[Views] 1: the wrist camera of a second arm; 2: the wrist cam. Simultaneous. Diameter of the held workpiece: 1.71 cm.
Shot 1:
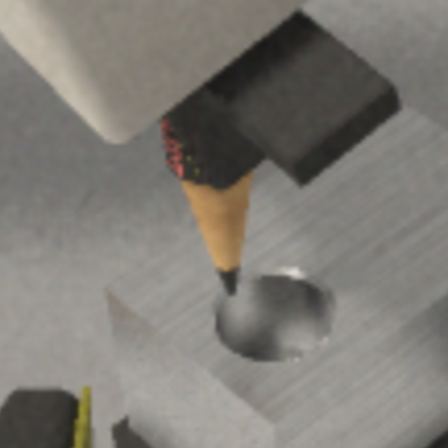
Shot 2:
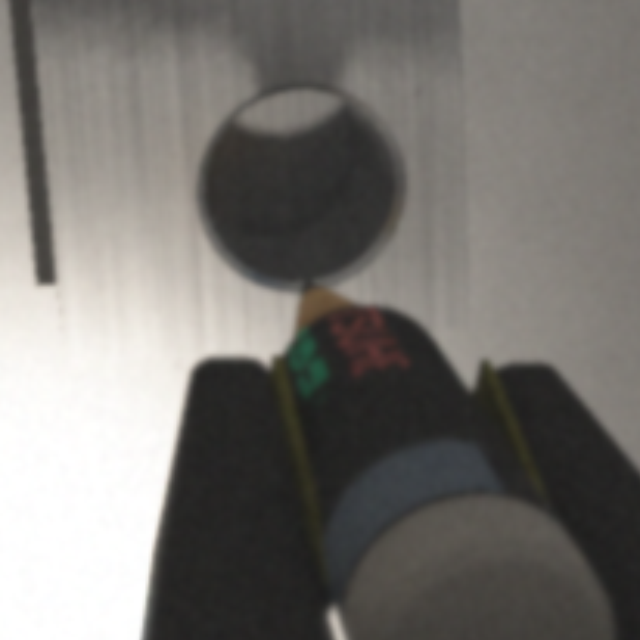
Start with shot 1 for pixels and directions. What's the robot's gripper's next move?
Tilt the held workpiece's tail end 2 degrees toward the viewer, pivoting on its leading end. Shift the held workpiece 8.0 mm to the right and 4.3 mm away from the viewer. Then guide it straight in.
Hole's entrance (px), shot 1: (273, 313)
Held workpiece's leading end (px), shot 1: (231, 293)
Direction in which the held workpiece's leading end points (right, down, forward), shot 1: [0.10, 0.71, 0.70]
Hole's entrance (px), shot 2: (302, 189)
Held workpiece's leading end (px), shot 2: (309, 288)
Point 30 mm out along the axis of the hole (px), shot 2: (354, 253)
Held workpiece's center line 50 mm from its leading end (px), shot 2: (388, 449)
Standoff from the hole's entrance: 11.4 mm
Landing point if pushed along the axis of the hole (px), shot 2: (292, 262)
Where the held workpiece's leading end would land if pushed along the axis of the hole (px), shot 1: (234, 332)

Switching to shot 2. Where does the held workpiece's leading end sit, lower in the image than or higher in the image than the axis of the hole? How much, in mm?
Lower, 9.1 mm

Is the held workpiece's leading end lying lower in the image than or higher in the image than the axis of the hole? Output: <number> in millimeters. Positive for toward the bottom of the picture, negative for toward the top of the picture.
+9.1
